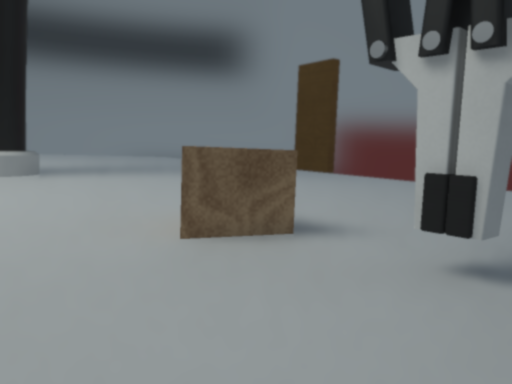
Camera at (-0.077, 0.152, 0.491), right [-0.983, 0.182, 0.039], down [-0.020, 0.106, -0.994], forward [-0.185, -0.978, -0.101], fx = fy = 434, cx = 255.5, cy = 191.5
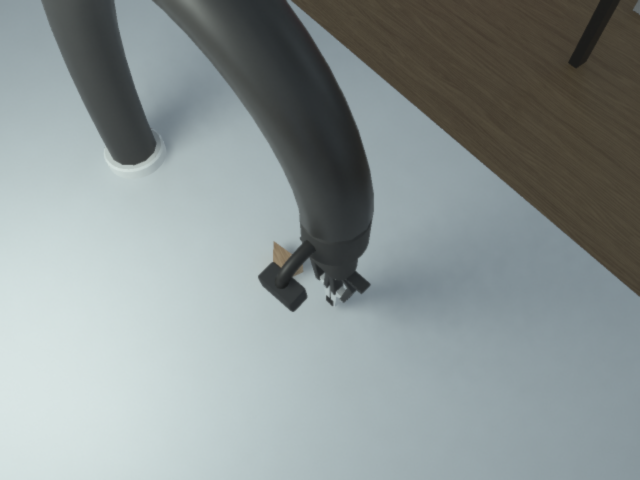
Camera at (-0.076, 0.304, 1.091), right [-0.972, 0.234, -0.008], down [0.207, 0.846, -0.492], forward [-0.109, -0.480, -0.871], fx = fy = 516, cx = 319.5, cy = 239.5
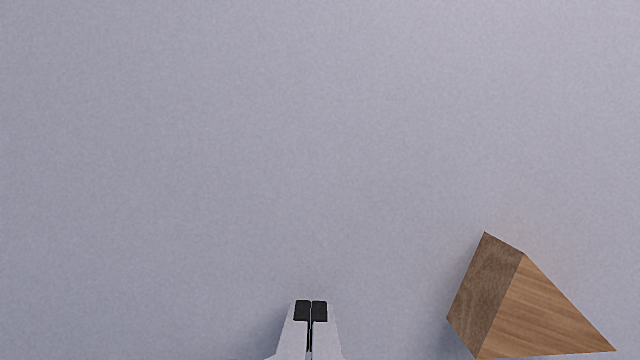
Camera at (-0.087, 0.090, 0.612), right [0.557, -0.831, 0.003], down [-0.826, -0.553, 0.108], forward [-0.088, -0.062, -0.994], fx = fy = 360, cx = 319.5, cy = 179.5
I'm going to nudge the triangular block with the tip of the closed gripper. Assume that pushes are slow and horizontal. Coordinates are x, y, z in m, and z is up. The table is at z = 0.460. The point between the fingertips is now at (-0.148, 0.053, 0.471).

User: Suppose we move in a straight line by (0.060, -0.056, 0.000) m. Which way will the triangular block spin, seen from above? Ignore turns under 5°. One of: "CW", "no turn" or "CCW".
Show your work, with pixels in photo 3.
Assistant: The push goes from (310, 315) to (508, 271).
In photo 3, it goes mostly right.
The center of mass is at (515, 302). Projected to the push's height, it's at (510, 298).
The push's line passes above the center of mass.
Pushing right, above the center of mass, turns it clockwise.
Answer: CW
